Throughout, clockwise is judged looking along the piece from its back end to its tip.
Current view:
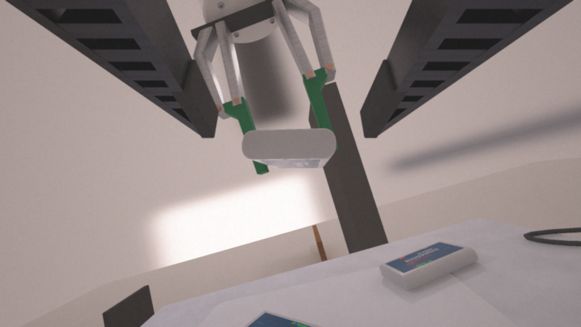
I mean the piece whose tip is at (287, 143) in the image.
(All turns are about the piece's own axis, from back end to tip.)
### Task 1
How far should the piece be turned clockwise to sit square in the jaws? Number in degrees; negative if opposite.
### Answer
17.9
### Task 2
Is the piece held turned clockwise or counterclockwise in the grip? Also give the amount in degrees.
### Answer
17.9° counterclockwise
